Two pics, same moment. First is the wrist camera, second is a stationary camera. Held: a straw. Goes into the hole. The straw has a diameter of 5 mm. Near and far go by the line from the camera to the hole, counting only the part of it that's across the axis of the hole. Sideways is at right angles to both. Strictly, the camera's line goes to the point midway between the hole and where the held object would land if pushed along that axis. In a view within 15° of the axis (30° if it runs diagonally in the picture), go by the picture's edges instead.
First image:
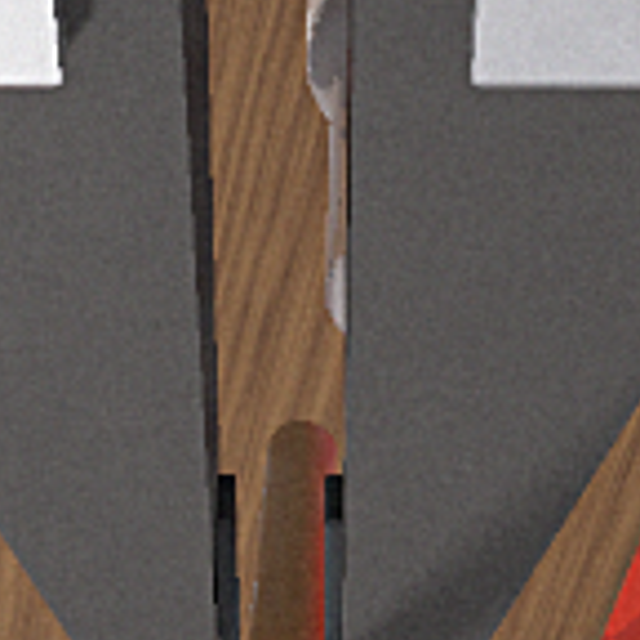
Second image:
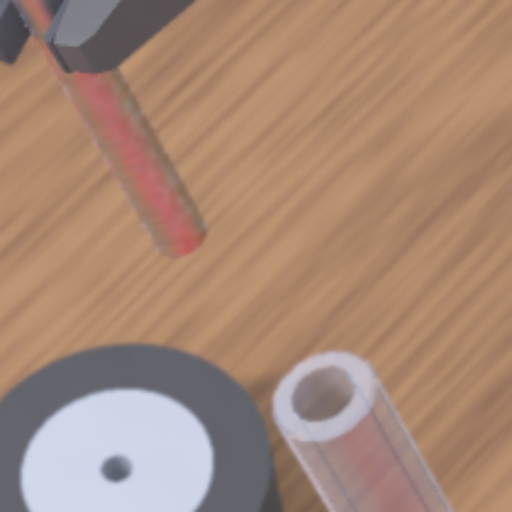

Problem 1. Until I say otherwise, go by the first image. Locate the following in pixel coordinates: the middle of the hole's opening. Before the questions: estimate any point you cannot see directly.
[390, 297]
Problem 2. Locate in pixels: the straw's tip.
[302, 450]
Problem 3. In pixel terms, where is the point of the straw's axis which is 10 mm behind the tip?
[295, 533]
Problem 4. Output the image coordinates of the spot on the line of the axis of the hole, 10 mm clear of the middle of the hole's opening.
[391, 369]
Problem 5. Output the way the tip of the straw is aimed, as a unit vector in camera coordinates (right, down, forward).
[0.05, -0.65, 0.76]
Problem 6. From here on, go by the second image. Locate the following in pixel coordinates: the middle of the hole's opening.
[323, 393]
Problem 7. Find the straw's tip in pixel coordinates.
[181, 236]
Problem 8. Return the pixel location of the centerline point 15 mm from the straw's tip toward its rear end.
[116, 122]
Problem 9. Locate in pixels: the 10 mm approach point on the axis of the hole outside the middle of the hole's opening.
[284, 328]
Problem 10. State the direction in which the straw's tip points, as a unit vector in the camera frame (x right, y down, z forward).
[0.36, 0.65, 0.67]
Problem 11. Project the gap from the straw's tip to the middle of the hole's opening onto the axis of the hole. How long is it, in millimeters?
21.2 mm
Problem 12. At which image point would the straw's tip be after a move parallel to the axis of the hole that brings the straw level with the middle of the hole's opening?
[267, 377]
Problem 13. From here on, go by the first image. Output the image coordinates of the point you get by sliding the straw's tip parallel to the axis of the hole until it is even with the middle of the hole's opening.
[307, 289]
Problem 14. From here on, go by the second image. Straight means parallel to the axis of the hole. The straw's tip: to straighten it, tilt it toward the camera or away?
Away, by 2°.
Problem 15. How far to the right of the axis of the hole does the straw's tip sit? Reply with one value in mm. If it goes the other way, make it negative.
-3.7
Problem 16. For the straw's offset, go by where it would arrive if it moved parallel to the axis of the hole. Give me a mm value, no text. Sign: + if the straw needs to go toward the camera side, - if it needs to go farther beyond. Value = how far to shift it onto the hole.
5.3
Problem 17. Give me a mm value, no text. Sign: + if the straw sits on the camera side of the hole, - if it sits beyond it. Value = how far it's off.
-5.3
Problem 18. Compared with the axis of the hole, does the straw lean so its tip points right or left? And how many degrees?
1 deg left
